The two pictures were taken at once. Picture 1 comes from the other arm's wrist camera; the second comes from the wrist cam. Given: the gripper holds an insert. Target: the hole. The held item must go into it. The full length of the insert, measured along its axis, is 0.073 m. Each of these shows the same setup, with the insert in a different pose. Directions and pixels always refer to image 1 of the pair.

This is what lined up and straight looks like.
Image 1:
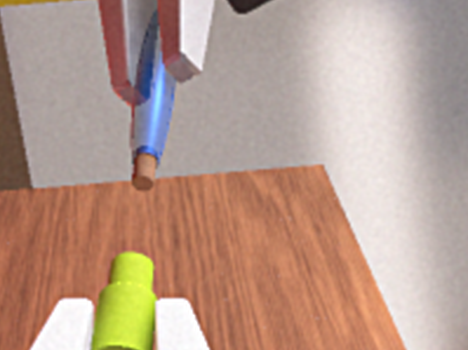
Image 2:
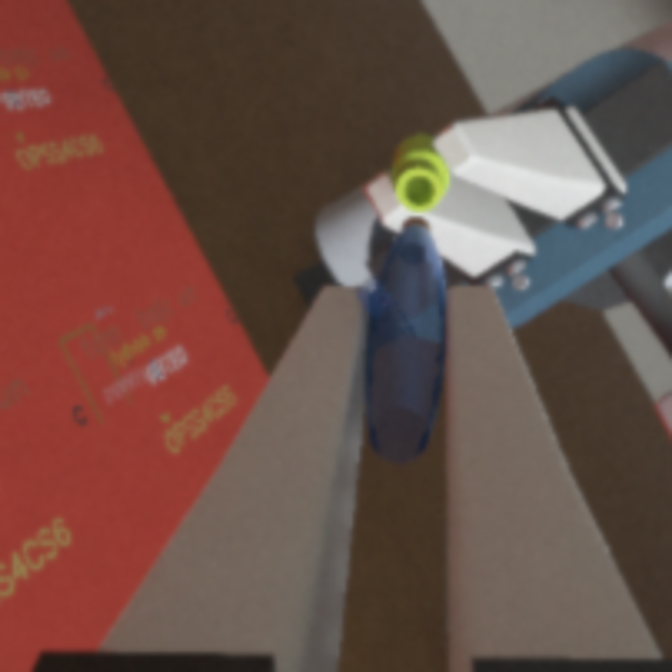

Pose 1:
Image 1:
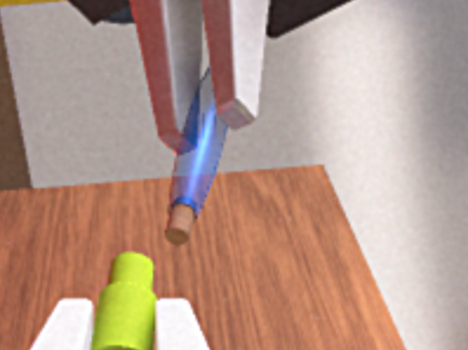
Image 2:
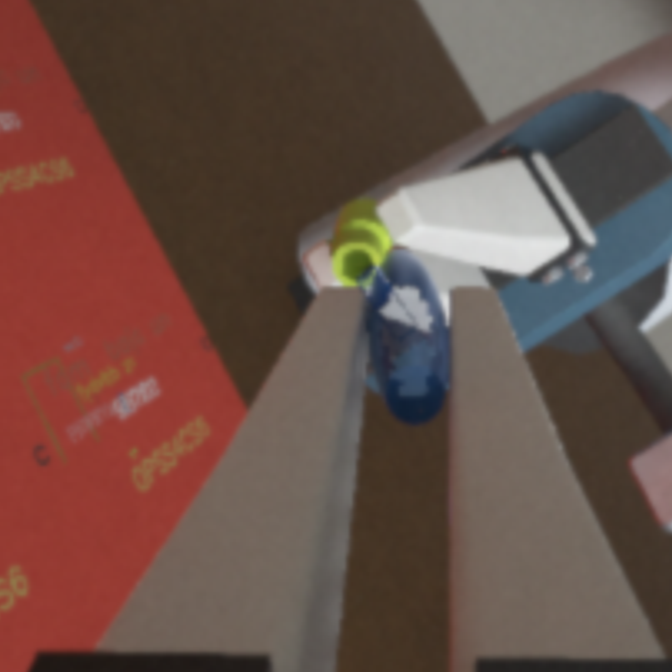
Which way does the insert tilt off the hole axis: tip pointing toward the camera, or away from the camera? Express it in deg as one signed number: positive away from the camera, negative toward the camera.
-4

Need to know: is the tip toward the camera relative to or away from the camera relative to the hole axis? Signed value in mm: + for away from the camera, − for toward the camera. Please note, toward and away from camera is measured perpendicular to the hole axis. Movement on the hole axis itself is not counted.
-2

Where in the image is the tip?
(176, 236)

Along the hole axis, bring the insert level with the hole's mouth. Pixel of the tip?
(174, 264)

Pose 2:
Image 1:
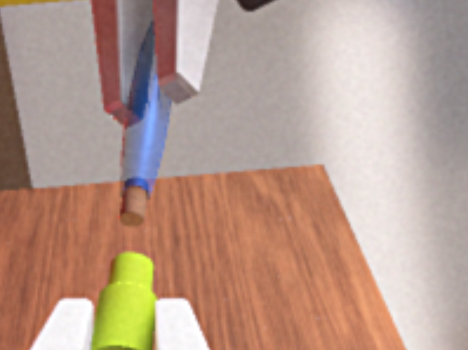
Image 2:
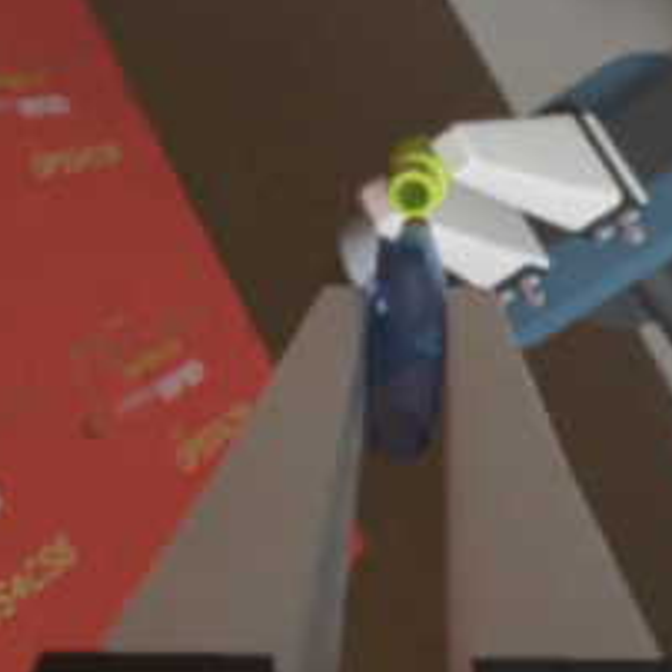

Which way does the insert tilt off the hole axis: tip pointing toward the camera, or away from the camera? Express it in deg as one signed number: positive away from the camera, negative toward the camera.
+2

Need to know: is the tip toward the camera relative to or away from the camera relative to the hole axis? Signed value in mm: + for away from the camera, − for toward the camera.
-3

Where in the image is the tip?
(131, 219)

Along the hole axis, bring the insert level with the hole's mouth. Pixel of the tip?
(126, 255)

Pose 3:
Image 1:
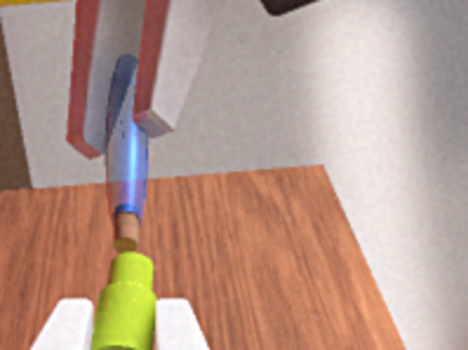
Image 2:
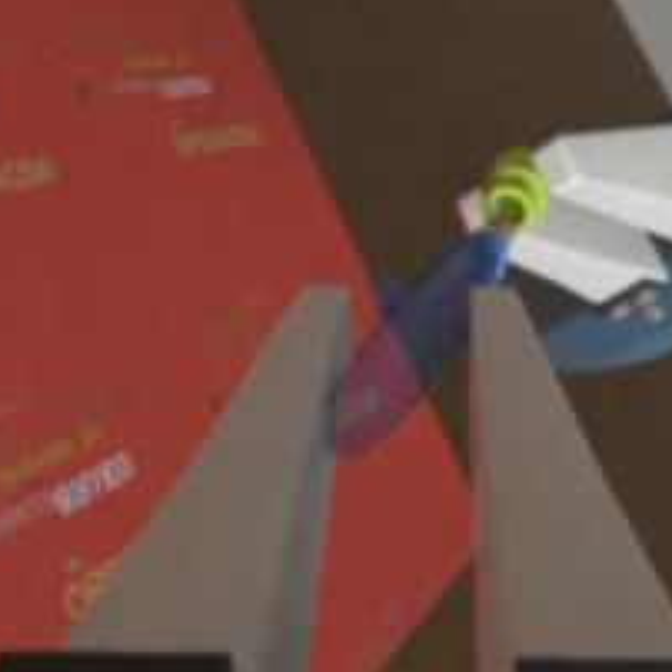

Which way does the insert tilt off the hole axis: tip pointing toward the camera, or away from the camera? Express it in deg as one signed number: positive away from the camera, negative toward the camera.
-4

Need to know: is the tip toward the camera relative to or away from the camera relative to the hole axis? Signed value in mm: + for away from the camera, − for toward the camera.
-1

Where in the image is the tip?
(125, 245)

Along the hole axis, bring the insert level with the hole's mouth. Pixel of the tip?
(123, 261)

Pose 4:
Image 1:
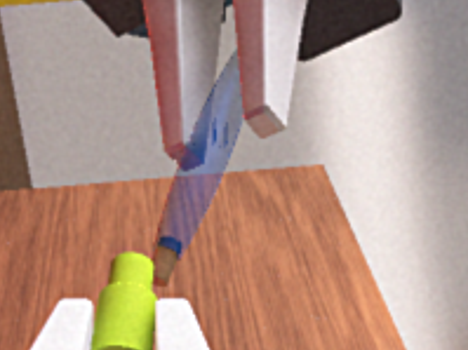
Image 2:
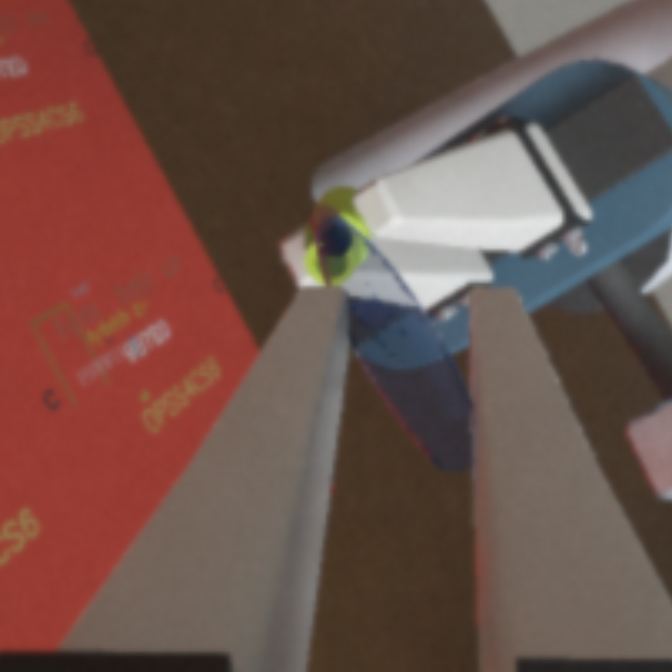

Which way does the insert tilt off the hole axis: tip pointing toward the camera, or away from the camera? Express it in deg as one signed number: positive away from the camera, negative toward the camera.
+13

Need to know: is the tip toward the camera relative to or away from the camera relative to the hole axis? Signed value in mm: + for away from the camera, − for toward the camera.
+7

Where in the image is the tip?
(155, 281)

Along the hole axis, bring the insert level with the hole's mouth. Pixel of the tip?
(154, 288)

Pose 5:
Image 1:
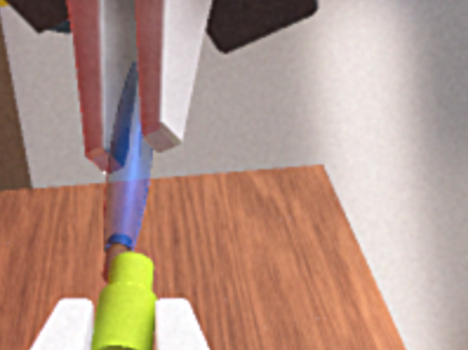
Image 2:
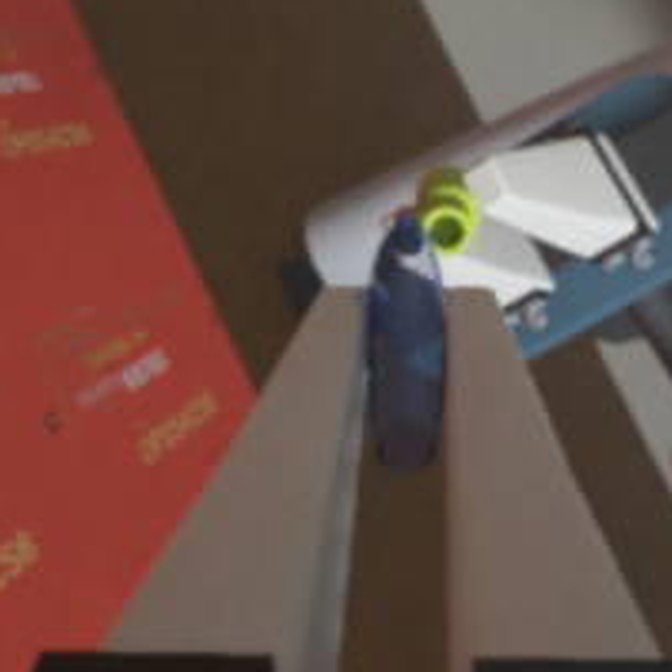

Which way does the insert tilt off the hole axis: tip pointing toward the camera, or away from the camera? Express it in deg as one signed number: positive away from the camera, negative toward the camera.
+3

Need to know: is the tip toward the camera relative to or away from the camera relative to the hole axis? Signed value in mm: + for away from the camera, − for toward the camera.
+6

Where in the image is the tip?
(114, 278)

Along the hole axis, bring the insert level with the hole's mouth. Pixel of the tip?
(113, 281)
